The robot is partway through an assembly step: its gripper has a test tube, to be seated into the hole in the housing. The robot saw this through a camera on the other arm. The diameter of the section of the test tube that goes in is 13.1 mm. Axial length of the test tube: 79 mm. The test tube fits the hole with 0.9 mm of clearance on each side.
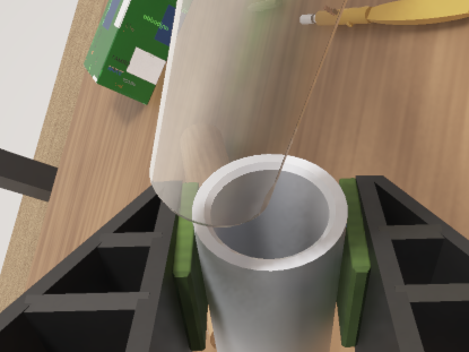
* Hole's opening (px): [269, 207]
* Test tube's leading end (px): [210, 186]
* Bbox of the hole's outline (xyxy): [210, 165, 329, 255]
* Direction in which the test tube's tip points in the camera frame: [-0.27, 0.64, 0.72]
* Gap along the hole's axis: 8.7 mm
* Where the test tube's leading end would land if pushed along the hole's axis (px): [217, 237]
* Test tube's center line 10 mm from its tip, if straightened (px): [199, 111]

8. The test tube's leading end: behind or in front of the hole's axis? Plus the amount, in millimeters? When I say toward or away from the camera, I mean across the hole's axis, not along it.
In front, 4.1 mm

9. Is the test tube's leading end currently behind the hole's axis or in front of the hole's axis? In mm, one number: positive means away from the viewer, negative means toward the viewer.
-4.1

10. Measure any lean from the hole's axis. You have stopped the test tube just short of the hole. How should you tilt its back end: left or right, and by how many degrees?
Left, 16.9°

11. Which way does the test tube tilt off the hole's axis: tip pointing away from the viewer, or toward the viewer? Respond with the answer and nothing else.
Toward

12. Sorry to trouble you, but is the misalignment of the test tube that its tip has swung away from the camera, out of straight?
No
